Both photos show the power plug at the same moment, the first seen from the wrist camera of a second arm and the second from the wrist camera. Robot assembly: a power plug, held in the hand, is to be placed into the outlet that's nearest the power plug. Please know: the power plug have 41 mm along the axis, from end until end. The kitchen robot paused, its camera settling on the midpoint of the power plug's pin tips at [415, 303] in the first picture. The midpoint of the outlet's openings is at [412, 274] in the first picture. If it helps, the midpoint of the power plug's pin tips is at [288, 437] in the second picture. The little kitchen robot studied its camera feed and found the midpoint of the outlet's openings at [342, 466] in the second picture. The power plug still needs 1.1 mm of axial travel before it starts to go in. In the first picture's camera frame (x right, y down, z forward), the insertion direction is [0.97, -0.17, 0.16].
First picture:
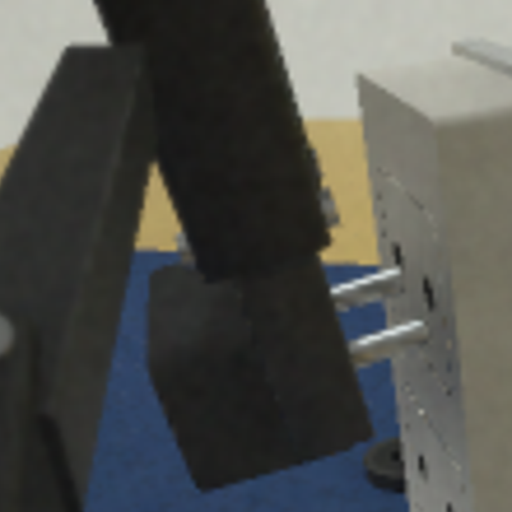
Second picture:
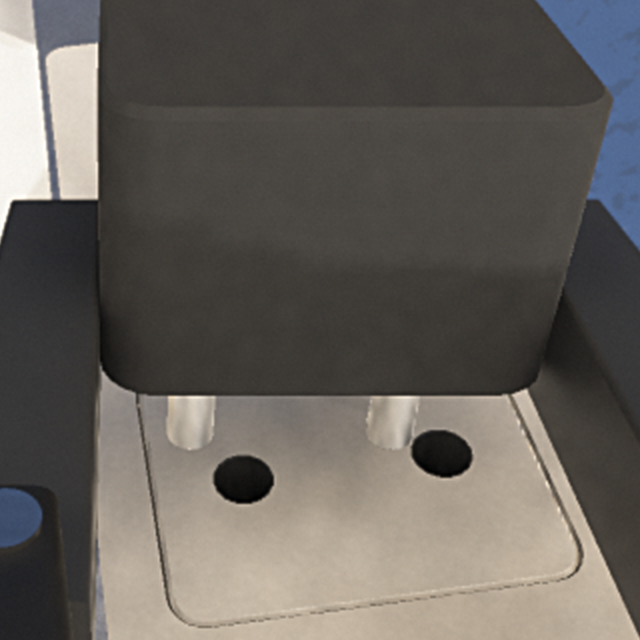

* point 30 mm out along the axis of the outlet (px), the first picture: [231, 309]
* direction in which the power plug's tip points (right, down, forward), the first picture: [0.95, -0.29, 0.03]
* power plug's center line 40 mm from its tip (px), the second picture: [334, 43]
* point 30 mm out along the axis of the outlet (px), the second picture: [367, 227]
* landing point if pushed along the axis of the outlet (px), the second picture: [288, 445]
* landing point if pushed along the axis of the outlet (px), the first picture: [422, 302]
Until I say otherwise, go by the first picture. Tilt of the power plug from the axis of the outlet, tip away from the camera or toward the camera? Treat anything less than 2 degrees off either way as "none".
toward
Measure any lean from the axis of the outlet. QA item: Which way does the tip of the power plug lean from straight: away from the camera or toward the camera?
The tip leans 8° toward the camera.
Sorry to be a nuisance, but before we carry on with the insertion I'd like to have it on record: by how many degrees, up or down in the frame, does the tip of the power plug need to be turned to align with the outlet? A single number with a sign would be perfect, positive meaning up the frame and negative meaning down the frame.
-6°
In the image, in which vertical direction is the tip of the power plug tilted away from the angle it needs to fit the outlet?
Up
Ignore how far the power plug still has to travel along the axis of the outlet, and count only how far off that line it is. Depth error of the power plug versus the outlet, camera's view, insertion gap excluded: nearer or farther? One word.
nearer
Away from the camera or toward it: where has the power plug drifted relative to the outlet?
Toward it
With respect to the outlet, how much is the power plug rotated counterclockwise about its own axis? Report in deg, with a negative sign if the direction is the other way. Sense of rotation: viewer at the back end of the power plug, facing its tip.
-6
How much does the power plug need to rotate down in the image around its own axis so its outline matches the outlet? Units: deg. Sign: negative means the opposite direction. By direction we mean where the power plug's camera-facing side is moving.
-6
